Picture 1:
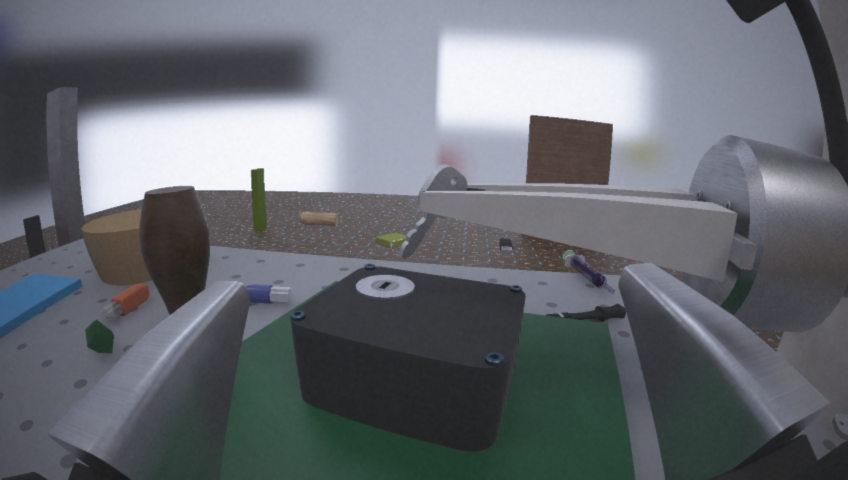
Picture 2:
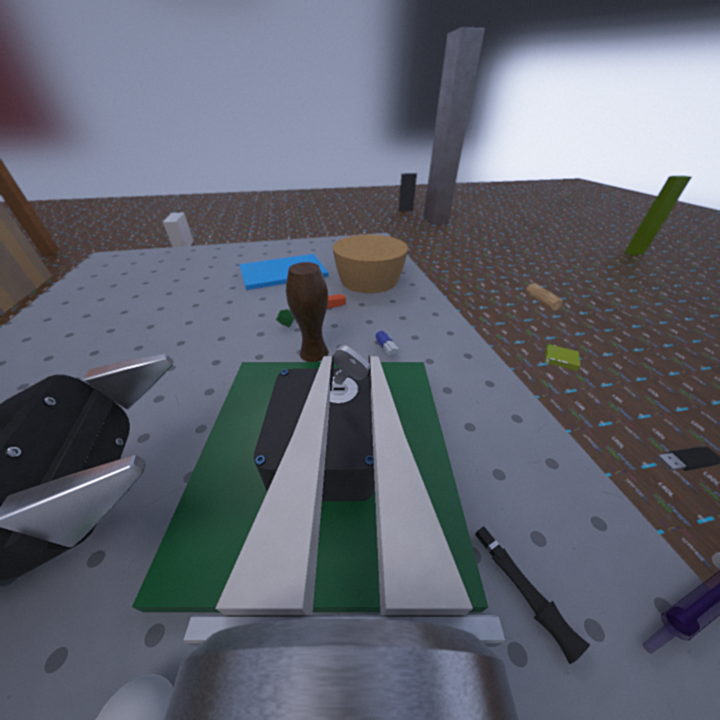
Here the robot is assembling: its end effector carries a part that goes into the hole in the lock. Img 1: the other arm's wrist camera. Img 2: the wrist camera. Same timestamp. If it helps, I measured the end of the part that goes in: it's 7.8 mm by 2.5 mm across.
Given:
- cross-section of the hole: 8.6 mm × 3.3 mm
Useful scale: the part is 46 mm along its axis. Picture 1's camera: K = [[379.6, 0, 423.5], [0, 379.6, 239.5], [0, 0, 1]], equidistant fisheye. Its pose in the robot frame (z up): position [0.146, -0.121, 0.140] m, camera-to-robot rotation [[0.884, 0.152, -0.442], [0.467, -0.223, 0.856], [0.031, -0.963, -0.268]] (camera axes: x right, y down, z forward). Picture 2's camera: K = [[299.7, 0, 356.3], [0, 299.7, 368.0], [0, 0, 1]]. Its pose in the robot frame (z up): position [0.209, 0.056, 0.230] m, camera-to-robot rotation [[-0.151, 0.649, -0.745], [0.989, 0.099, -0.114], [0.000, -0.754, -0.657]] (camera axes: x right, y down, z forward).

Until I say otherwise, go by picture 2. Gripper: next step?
Swing the part's back end 15.6° left and 28.8° away from the camera, pivoting on its tip. Turn it 29.1° counterclockwise, as seen from its back end. Move the part 1.6 mm right and 8.6 mm away from the camera. Then push it straight in.
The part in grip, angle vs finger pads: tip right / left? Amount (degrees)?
left, 18.0°
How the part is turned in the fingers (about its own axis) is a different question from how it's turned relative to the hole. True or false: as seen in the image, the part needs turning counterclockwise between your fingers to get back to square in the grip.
True
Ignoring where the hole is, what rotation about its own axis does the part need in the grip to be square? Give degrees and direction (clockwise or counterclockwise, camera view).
33.5° counterclockwise
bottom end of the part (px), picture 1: x=401, y=256
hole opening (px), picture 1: x=385, y=285
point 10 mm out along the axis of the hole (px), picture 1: x=385, y=265
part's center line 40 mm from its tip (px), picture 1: x=449, y=182
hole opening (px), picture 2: x=339, y=388
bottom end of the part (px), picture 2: x=336, y=381
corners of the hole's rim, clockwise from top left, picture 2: x=333, y=387, x=344, y=387, x=344, y=390, x=333, y=390
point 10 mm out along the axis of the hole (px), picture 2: x=338, y=379
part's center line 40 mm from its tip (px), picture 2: x=353, y=360
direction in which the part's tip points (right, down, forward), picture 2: [-0.31, 0.35, 0.88]
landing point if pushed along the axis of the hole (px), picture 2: x=337, y=397
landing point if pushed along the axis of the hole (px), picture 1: x=401, y=288
